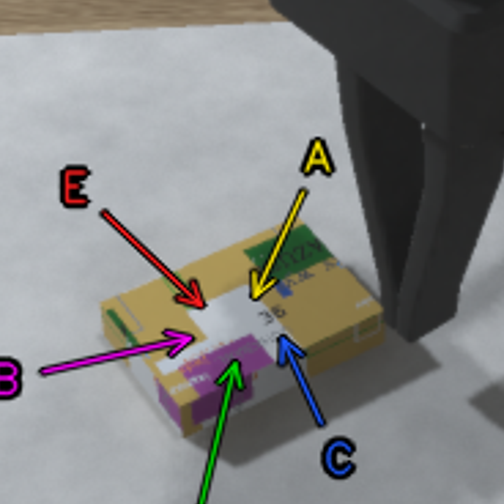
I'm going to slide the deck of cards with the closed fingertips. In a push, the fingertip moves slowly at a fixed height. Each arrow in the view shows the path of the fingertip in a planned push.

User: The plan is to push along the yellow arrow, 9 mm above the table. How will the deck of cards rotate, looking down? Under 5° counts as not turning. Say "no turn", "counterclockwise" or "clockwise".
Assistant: clockwise
